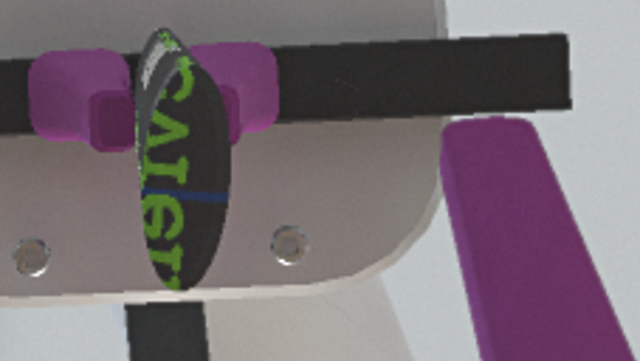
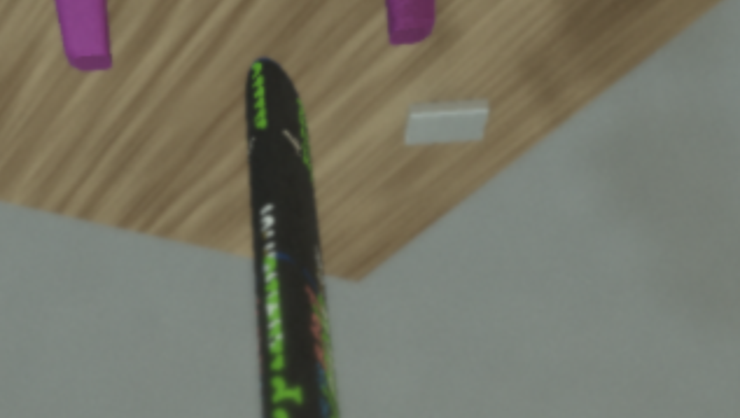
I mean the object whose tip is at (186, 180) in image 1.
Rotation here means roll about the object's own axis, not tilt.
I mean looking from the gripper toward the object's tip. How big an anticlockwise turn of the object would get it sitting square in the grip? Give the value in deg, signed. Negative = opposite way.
-6
